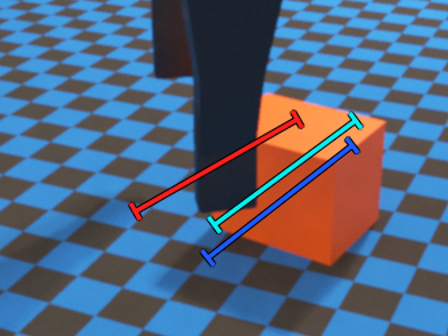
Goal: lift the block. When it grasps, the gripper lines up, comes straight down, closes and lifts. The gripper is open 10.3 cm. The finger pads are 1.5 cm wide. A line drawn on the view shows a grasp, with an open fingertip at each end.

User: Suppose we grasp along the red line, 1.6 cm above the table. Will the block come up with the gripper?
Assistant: No
